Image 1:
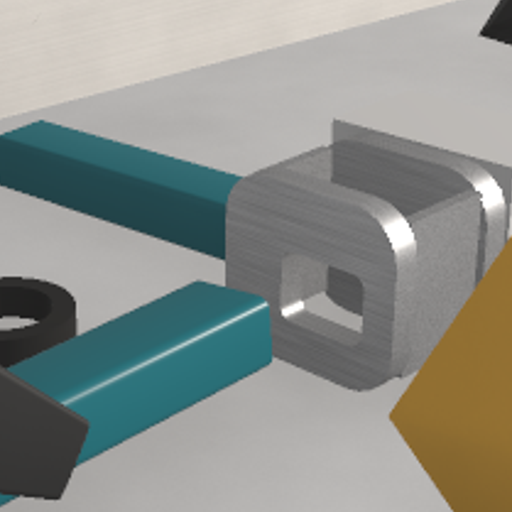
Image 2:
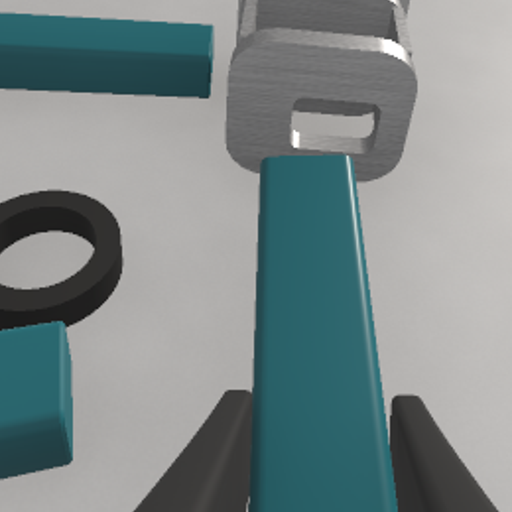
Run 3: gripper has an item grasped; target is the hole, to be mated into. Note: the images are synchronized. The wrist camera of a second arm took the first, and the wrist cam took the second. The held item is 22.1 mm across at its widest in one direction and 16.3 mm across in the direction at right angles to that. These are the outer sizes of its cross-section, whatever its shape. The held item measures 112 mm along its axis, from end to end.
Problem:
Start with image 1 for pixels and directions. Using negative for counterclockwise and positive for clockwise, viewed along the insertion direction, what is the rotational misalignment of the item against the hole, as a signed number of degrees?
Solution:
-6°
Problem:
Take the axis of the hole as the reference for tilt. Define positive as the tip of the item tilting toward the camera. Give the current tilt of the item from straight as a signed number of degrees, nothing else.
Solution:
-2
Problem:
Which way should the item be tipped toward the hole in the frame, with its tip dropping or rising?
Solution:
dropping
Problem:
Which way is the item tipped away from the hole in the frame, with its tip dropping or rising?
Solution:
rising
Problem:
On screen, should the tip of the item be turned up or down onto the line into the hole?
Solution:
down
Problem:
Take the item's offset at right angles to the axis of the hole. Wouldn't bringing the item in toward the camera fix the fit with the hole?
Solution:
Yes
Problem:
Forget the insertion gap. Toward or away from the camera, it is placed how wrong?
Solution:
Too far away from the camera
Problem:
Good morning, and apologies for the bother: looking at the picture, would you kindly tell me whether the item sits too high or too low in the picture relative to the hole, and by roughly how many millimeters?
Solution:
Too high, by 3 mm
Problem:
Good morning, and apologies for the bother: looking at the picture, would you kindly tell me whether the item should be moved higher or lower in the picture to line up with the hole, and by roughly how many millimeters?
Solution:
Lower, by 3 mm
